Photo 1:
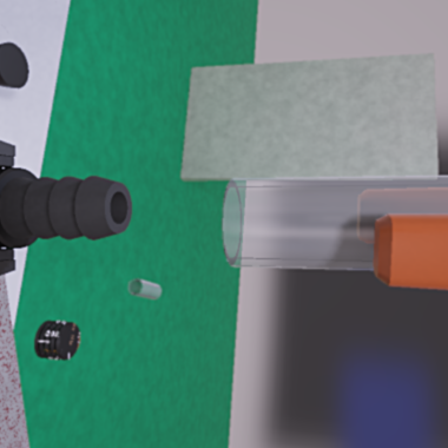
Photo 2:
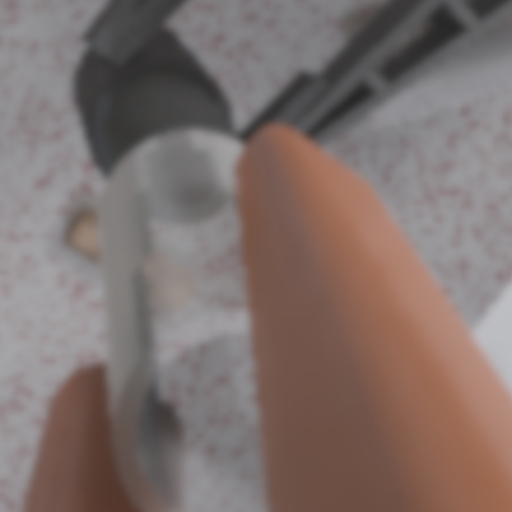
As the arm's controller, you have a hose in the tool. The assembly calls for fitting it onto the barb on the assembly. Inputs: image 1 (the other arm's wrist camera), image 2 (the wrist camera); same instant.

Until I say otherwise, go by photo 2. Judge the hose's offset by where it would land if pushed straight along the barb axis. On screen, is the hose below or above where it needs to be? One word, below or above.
above

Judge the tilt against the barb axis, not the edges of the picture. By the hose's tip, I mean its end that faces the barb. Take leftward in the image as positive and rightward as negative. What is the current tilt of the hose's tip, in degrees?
-3°

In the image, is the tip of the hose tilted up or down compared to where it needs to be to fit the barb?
up

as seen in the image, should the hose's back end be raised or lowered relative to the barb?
it should be raised.

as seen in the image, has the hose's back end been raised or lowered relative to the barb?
it's been lowered.

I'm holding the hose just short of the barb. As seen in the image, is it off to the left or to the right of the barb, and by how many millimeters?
To the left, 2.6 mm
